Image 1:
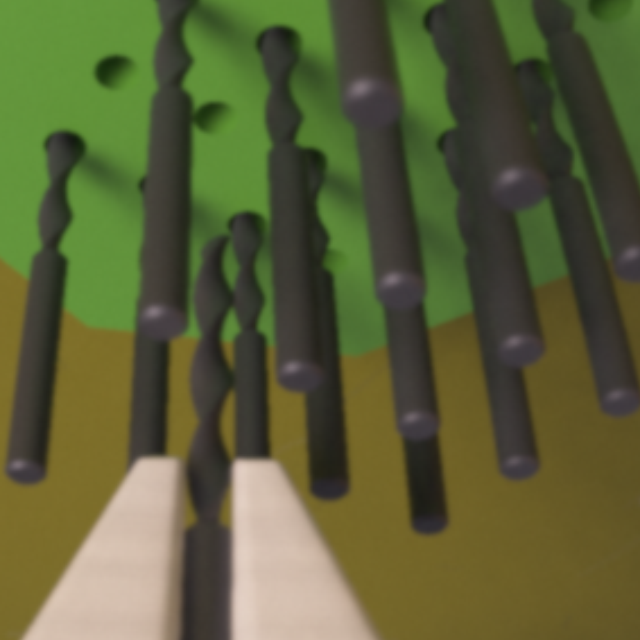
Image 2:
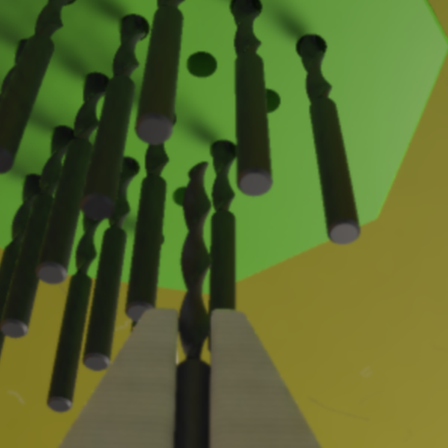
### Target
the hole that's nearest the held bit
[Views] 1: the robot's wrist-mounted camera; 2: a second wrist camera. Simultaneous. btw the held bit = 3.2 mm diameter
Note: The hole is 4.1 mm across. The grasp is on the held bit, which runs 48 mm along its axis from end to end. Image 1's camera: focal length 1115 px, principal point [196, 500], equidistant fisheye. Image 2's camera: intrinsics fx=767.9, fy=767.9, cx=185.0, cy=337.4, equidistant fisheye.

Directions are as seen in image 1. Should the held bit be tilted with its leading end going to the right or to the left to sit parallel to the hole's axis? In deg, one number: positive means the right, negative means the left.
-1
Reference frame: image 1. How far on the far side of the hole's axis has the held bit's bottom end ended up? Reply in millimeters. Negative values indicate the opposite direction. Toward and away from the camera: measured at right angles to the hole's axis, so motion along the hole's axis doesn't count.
-3.0
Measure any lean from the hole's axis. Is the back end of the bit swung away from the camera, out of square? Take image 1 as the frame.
No
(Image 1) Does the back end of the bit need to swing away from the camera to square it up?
Yes
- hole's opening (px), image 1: [215, 118]
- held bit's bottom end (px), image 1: [215, 245]
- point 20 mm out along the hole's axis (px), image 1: [215, 282]
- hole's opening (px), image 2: [201, 64]
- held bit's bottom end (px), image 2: [198, 169]
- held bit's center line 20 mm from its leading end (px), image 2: [194, 310]
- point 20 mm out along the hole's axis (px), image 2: [197, 154]
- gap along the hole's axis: 18.9 mm
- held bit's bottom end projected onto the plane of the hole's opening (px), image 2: [202, 83]
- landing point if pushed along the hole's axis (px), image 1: [215, 93]
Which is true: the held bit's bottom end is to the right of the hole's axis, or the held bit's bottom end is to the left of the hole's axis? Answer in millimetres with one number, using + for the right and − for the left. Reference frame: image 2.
0.2
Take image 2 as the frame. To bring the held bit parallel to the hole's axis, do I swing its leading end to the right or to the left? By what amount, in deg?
1° right
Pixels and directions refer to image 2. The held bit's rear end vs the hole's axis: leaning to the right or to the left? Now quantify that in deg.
1° right
